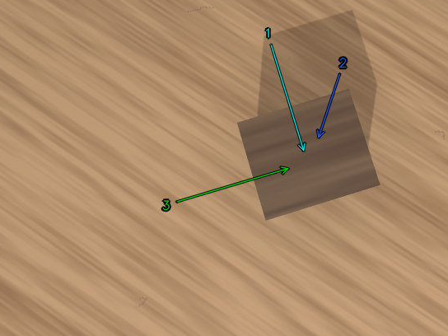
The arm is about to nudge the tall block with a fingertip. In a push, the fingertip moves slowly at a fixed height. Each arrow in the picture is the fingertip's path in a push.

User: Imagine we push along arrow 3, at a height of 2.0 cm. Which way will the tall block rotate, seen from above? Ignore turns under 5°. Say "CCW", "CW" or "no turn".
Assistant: no turn
